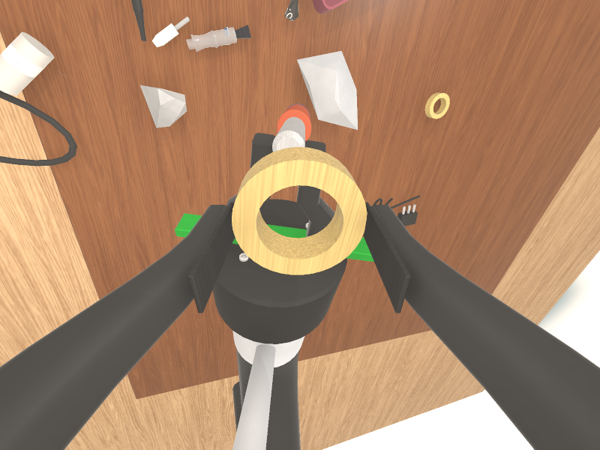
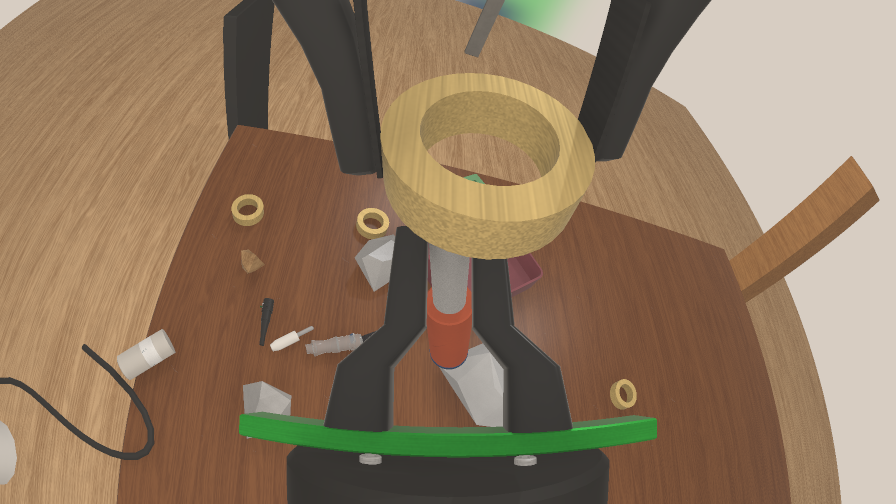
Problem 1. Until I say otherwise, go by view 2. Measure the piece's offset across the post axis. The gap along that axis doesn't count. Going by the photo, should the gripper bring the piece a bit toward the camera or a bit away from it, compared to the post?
A bit away from the camera, 12.0 mm.
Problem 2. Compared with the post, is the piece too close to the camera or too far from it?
Too close
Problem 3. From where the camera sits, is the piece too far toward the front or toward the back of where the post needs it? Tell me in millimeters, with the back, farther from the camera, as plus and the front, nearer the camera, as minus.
-12.0 mm
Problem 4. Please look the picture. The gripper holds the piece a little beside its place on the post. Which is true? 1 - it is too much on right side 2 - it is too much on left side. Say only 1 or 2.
1
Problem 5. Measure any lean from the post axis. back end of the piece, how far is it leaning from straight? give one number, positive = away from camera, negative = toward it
-3.9°
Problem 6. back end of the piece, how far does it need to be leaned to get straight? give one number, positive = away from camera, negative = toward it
+3.9°
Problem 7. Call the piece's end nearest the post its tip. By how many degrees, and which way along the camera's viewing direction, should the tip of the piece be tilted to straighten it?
3.9° toward the camera
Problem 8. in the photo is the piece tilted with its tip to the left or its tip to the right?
left
